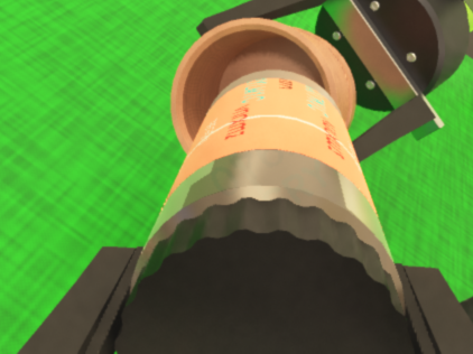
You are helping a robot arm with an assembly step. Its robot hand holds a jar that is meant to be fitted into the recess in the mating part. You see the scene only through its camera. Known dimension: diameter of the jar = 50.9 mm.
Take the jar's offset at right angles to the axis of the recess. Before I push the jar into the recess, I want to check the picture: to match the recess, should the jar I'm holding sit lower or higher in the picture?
higher
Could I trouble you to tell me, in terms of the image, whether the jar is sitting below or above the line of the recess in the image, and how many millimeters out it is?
Below, 12 mm
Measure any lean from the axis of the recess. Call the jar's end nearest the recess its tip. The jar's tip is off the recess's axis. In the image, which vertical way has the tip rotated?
Up
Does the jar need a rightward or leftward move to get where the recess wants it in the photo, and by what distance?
Leftward, 12 mm
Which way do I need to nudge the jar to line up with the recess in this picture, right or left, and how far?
Left, 12 mm
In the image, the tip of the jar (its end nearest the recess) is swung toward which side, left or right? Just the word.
left
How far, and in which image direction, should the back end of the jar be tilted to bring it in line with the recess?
11° to the left
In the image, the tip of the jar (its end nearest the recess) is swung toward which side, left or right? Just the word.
left
